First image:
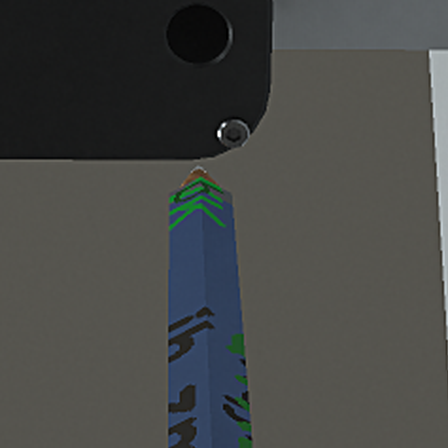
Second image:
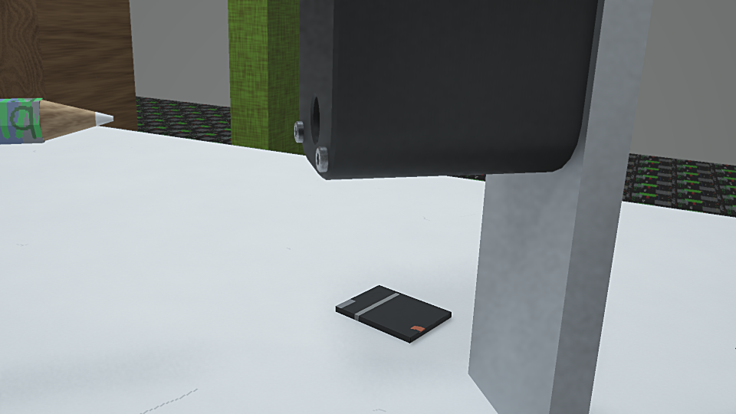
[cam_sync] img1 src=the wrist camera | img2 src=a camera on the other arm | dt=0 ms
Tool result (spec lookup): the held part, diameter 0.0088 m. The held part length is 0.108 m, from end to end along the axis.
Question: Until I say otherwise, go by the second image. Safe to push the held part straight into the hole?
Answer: No. Tilt the held part's rear end 3° farther from the camera, pivoting on its leading end. Shift the held part 0.5 mm down in the image and 2.6 mm closer to the camera. Then guide it straight in.
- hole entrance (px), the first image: [197, 35]
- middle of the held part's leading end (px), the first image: [198, 168]
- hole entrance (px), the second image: [314, 119]
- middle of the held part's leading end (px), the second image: [113, 118]
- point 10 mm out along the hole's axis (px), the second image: [265, 119]
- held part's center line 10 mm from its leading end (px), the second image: [55, 120]
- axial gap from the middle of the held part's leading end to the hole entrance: 38.4 mm
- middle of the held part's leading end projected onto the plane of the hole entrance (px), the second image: [312, 116]
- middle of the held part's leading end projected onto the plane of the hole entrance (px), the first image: [197, 52]
